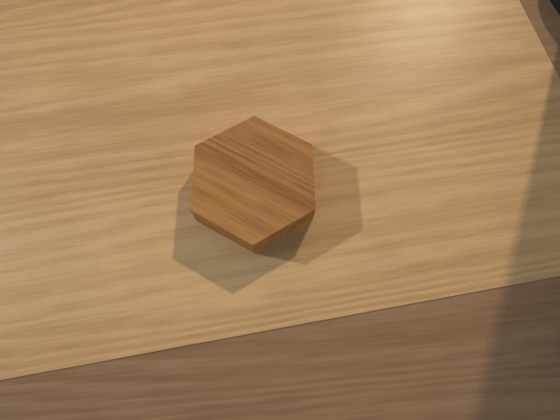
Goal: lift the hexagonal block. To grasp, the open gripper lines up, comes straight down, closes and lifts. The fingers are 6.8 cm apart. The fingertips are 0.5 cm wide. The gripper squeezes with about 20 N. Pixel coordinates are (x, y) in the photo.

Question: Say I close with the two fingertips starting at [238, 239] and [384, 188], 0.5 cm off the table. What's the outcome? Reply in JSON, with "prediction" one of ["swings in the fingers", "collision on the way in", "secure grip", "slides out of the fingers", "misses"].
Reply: {"prediction": "collision on the way in"}
